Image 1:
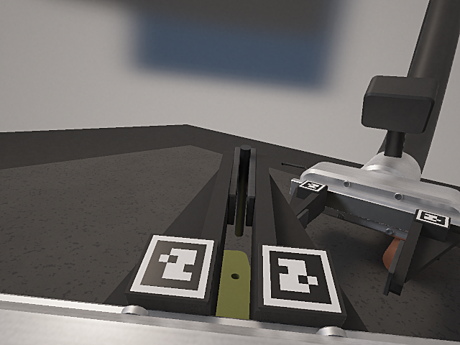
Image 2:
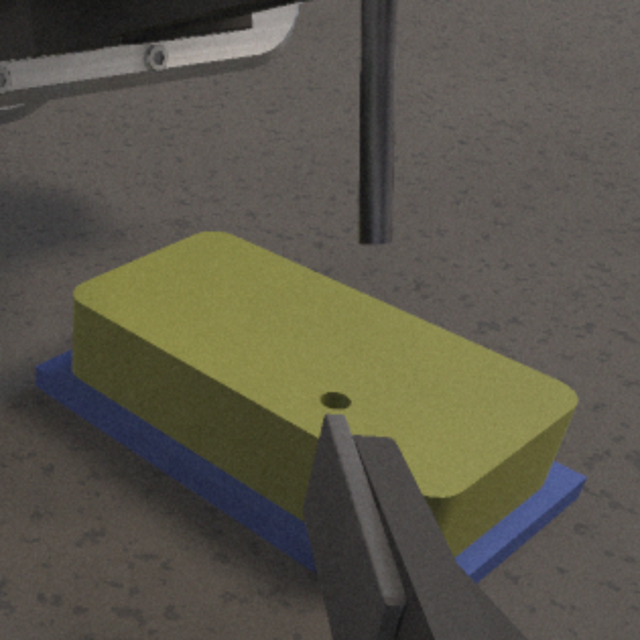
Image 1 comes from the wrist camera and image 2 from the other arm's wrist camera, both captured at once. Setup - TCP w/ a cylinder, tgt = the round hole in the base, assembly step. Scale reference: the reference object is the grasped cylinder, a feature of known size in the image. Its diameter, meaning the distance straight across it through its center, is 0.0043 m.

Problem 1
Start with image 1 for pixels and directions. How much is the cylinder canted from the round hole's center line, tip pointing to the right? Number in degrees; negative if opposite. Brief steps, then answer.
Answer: Tip at (238, 233)
30 mm back along its center line: (242, 185)
If it were straight, that would be at (246, 176)
The difference has a component of 2.5 px to the left
At about 2.23 px/mm, that's 2.5 / 2.23 = 1.1 mm
Its upper end leans asin(1.1 / 30) = 2° that way, so its tip points to the right
Final answer: 2
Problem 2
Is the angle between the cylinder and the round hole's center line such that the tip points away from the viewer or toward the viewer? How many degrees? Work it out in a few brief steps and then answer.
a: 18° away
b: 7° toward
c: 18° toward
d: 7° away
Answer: If it were straight, the cylinder would be seen about 61° from end-on
It's seen about 43° from end-on
Its upper end leans 61 - 43 = 18° toward the viewer, so its tip points away from the viewer
Final answer: a
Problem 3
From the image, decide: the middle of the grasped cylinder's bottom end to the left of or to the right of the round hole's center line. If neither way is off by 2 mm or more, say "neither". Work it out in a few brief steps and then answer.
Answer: Tip at (238, 233), round hole at (235, 276)
Gap along the axis ≈ 25.2 mm
Pushed straight in, it lands at (233, 276)
Its miss has a component of 2.3 px to the left
Scale that way ≈ 1.92 px/mm
Offset = 2.3 / 1.92 = 1.2 mm
Final answer: neither
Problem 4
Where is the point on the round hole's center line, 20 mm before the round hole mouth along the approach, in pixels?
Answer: (240, 242)
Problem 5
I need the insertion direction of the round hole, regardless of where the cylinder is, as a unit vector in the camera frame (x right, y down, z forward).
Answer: [-0.11, 0.95, 0.29]
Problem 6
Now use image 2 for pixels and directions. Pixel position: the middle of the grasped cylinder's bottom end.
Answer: (375, 241)
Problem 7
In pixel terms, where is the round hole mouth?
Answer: (335, 400)
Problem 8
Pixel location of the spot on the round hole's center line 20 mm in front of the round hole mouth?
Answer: (362, 280)
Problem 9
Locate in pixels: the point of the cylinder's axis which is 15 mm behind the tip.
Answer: (377, 123)
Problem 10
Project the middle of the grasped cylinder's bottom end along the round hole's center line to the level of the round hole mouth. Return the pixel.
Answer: (340, 397)
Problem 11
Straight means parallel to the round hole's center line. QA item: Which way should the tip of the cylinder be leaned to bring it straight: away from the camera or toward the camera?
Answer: The tip should be leaned 14° away from the camera.
